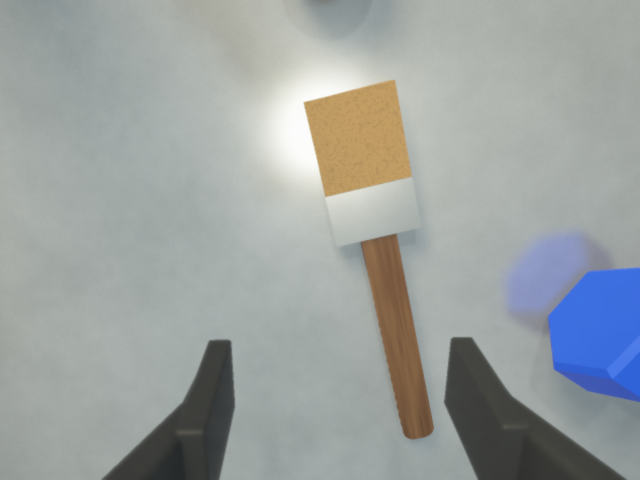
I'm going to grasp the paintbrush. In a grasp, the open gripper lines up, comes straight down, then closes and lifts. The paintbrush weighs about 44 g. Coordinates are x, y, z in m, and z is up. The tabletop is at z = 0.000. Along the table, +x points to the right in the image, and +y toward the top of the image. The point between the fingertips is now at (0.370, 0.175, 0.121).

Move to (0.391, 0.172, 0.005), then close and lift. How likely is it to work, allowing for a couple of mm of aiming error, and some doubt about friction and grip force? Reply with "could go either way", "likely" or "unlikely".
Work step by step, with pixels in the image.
Open fingertips: (307, 246) and (423, 245)
Their height above the table: 0.005 m
Way in: clear.
The fingers overlap it by 0.008 m from their tips.
Width at the pads: 0.035 m
Once gripped, the pads press on it about 15° from head-on.
Weight: about 44 g
Center of mass: (380, 247), 0.005 m horizontally from the middle of where it's gripped
The pads can hold that.
Answer: likely

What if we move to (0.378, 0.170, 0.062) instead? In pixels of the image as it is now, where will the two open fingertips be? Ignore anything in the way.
(275, 298) and (423, 297)

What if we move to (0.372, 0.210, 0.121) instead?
(236, 253) and (468, 252)
